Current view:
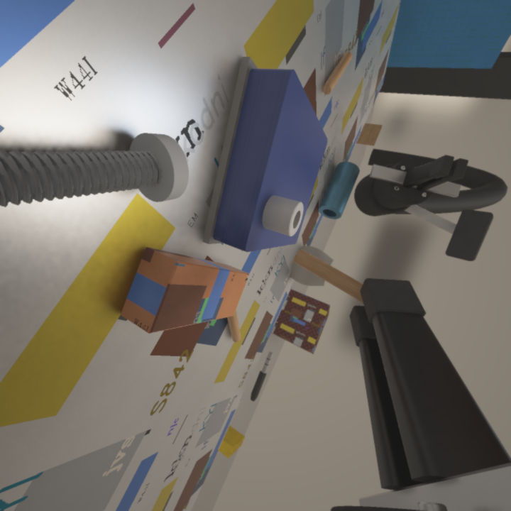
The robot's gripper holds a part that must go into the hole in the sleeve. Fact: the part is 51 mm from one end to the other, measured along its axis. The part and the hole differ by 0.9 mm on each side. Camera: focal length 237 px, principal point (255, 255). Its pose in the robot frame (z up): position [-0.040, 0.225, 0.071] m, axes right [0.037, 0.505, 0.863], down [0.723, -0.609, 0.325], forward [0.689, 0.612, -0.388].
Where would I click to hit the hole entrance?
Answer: (296, 219)

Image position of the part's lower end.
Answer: (296, 255)

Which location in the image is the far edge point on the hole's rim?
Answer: (299, 221)

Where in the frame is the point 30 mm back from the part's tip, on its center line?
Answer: (354, 288)

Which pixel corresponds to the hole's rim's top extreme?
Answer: (299, 210)

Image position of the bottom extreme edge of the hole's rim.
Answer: (293, 228)

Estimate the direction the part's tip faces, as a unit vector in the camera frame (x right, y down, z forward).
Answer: [-0.81, -0.50, 0.30]

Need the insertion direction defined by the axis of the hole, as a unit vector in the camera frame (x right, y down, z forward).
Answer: [-0.86, -0.32, 0.39]

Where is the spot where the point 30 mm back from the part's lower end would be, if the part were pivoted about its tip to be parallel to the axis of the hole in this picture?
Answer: (360, 277)

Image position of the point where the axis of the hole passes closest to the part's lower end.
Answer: (307, 222)

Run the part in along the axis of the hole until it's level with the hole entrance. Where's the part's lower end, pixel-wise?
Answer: (286, 251)

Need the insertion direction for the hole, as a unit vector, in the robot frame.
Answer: [0.00, 0.00, -1.00]

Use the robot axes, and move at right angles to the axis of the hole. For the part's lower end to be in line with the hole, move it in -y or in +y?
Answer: +y

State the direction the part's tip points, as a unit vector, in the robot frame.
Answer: [-0.19, 0.08, -0.98]

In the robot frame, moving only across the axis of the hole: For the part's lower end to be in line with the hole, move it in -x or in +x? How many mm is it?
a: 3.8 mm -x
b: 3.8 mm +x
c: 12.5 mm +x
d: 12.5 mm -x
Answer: d

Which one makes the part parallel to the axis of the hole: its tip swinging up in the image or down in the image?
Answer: Down

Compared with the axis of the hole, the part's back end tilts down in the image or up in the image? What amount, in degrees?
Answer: Down, 11°
